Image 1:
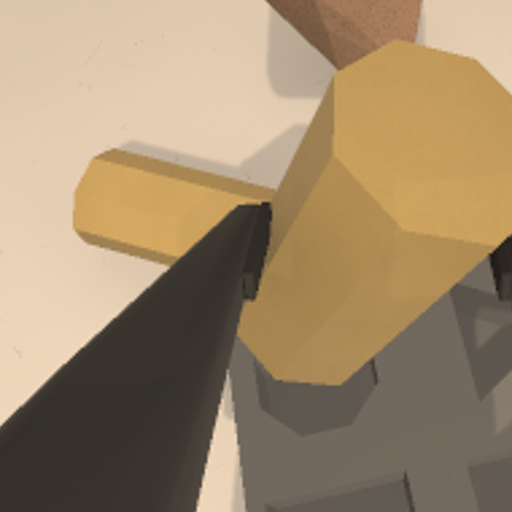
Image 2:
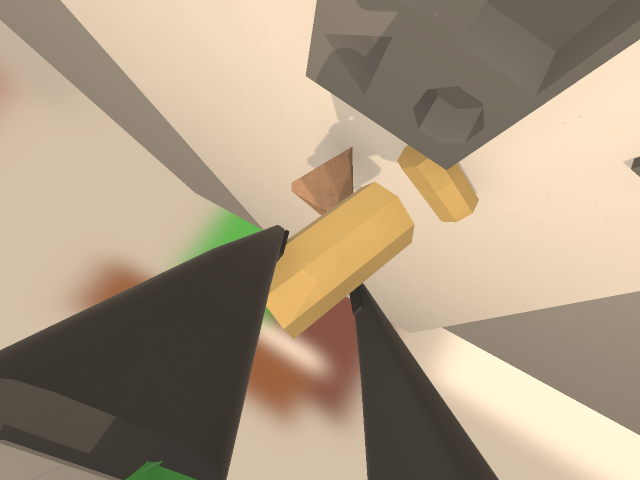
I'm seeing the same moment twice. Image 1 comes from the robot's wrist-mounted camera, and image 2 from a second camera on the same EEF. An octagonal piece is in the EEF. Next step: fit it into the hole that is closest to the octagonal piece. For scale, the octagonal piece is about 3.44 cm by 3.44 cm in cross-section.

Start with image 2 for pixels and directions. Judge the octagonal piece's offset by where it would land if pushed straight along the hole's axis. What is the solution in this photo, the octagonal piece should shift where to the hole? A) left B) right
B
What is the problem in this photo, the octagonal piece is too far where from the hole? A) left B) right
A
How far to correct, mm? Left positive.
-3.3 mm
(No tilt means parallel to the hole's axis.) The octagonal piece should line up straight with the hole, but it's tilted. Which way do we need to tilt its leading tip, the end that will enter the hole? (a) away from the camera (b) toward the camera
b
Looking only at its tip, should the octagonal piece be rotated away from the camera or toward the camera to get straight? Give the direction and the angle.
Toward the camera, 5°
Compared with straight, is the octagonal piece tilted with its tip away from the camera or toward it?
It's tilted with its tip away from the camera.
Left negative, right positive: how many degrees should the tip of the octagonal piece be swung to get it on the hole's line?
-21°
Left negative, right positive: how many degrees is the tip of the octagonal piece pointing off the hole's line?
21°
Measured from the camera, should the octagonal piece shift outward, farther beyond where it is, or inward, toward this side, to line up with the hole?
Outward
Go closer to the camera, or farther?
Farther.
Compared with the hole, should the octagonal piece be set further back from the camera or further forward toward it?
Further back
